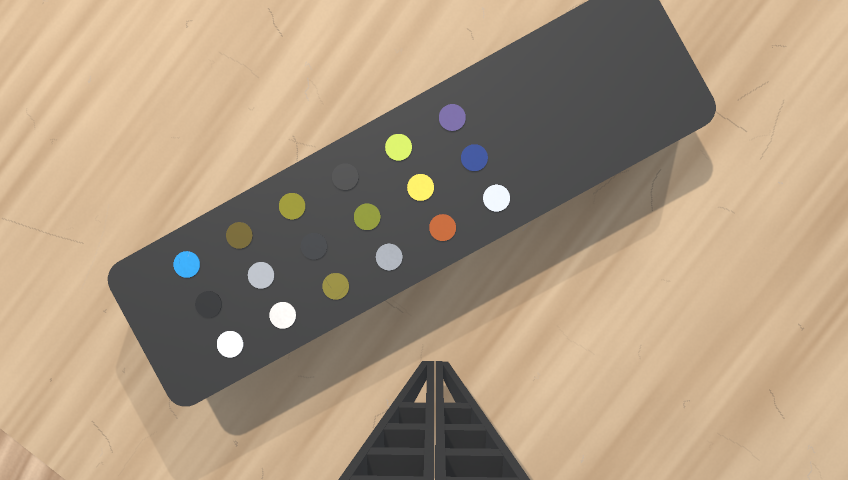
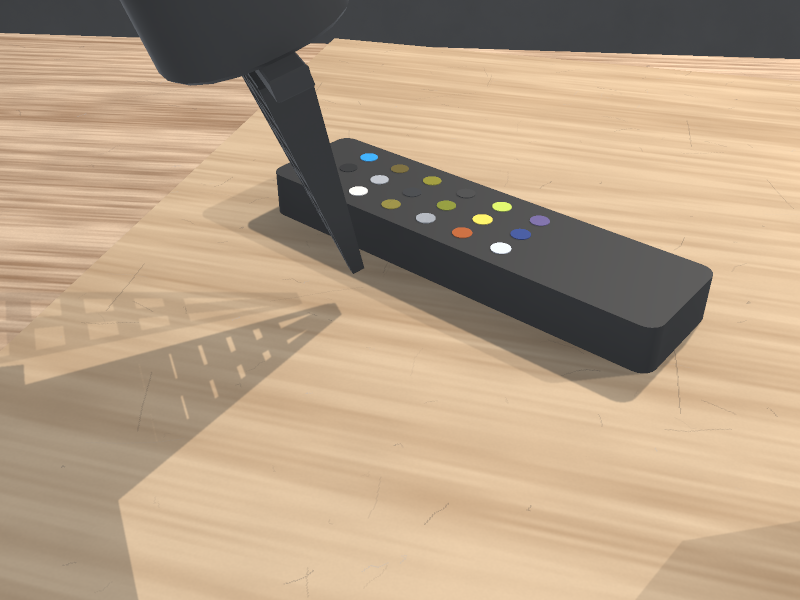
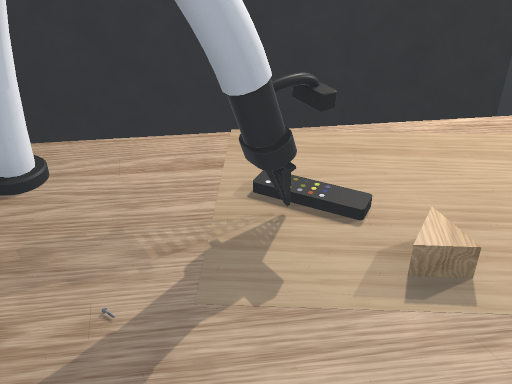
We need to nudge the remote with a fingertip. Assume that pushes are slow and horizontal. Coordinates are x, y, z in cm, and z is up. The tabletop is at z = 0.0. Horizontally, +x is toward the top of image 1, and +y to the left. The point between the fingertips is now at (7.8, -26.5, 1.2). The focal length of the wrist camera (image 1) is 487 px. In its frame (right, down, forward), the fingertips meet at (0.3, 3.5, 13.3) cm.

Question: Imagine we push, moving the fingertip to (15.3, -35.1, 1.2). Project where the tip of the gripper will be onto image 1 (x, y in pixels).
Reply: (754, 93)

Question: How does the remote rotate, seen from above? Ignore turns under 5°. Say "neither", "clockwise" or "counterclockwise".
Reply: neither

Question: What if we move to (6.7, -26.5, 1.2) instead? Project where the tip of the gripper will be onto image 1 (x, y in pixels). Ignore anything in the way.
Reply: (434, 409)

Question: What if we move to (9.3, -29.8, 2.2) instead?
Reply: (568, 321)
